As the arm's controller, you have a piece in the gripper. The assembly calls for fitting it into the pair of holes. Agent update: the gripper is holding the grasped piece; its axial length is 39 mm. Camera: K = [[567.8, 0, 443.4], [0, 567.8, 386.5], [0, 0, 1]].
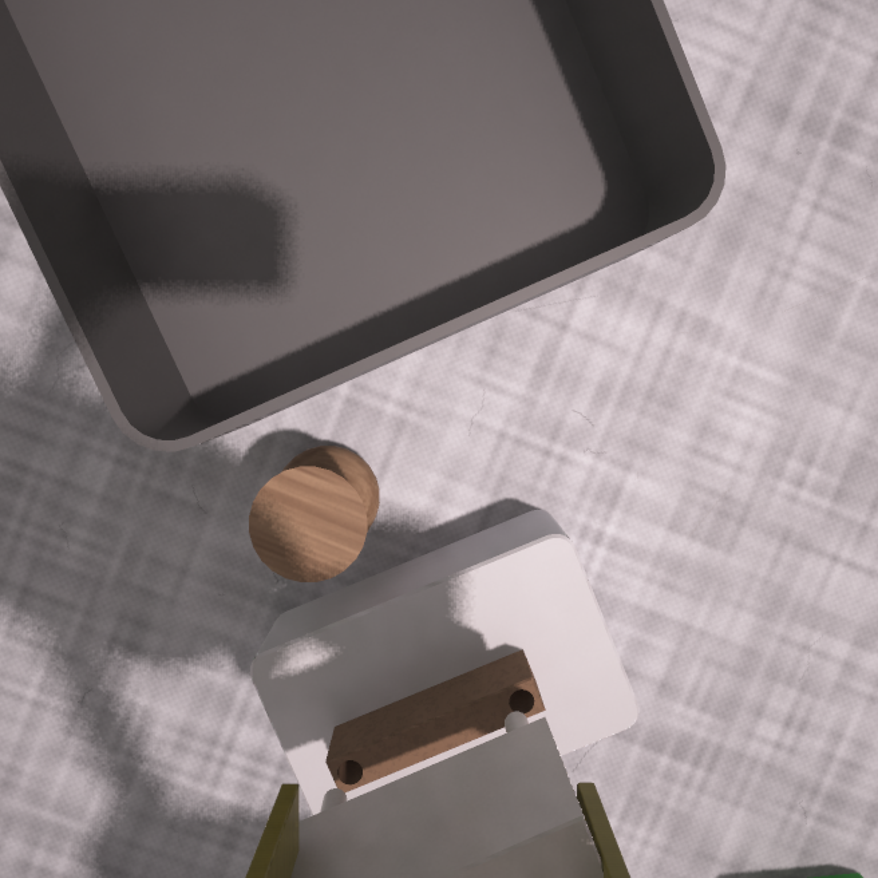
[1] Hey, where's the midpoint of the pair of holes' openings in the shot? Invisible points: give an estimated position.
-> [435, 737]
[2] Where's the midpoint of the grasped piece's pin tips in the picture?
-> [426, 759]
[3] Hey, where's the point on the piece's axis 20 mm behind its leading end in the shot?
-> [427, 828]
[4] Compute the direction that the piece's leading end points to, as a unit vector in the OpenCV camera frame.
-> [-0.05, 0.00, 1.00]
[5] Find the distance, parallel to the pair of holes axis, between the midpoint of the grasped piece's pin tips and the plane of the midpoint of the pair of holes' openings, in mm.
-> 5.7 mm
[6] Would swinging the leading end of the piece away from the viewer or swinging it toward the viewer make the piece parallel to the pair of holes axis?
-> Toward
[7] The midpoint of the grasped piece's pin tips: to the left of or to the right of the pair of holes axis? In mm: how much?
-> Left, 2.3 mm
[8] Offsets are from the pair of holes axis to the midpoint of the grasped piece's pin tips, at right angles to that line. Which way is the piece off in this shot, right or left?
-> It's off to the left.
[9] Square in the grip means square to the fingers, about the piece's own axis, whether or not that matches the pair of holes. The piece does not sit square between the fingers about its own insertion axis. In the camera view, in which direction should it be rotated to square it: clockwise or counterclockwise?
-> Clockwise
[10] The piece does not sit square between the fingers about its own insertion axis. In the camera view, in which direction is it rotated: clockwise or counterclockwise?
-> Counterclockwise
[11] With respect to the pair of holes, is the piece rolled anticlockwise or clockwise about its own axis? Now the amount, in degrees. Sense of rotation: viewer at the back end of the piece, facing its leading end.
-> Clockwise, 1°
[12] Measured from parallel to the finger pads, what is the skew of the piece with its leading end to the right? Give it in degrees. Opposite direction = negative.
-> -2
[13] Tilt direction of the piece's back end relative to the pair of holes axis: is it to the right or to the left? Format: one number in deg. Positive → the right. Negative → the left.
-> 1
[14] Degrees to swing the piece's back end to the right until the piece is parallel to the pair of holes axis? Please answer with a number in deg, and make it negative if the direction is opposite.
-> -1
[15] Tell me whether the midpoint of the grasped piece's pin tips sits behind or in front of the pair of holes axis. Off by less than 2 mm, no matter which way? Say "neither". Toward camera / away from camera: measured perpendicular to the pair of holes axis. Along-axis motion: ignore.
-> neither
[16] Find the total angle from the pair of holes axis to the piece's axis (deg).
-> 3°
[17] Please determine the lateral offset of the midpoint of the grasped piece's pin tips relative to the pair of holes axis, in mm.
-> 2.6 mm
